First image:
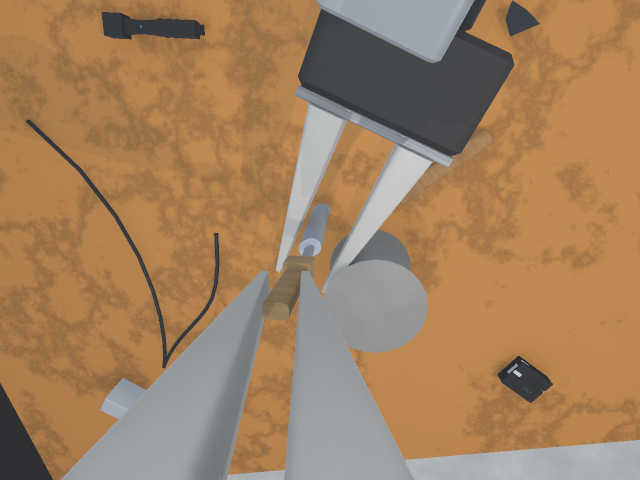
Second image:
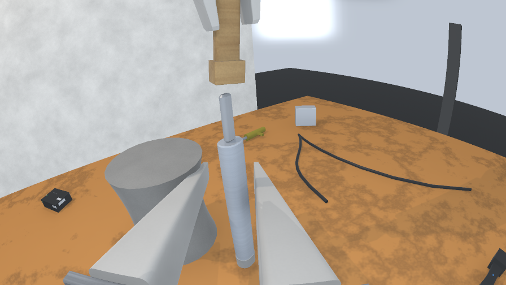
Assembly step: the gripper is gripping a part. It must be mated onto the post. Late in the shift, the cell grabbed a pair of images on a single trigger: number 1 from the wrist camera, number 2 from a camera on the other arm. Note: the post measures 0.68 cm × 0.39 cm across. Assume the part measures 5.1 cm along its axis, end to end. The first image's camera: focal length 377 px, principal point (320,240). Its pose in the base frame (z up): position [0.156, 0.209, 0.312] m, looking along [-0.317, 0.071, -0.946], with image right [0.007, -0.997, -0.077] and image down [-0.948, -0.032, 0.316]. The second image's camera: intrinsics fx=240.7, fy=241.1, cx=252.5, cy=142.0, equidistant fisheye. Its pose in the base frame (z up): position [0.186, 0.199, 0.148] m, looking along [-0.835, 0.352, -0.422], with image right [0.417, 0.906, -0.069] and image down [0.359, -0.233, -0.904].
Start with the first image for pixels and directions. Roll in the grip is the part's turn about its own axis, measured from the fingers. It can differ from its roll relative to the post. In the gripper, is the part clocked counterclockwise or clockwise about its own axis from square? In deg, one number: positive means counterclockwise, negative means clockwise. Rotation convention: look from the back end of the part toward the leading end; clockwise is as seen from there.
0.0

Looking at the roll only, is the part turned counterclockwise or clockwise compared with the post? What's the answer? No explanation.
Clockwise

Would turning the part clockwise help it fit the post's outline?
No.

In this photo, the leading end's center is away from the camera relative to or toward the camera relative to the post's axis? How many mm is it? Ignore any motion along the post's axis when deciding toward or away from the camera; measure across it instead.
0 mm
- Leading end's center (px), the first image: (301,265)
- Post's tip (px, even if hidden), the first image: (304,263)
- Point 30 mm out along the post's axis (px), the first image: (297,287)
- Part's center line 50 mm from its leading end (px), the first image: (276,309)
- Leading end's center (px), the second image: (226,82)
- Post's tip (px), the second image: (224,93)
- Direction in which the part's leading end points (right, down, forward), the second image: [-0.01, 0.91, 0.41]
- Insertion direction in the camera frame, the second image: [0.07, 0.90, 0.42]
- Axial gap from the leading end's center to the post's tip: 6 mm
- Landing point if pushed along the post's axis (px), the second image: (227,93)
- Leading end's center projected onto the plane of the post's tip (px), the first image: (302,262)

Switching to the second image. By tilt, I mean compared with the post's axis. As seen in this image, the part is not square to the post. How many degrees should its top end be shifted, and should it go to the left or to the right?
4.9 degrees, to the left

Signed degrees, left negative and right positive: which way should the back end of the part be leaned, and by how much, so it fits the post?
-4.9°
